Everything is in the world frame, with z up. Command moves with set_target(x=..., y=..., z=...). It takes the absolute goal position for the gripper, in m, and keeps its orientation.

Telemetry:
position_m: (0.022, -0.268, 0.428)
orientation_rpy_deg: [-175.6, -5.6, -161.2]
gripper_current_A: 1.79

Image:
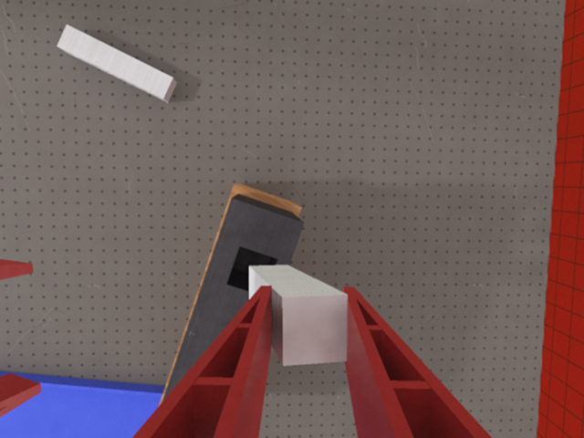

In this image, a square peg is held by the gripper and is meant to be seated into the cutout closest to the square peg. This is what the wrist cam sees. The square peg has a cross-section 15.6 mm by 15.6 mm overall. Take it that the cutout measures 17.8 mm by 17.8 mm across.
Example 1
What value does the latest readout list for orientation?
[-175.6, -5.6, -161.2]
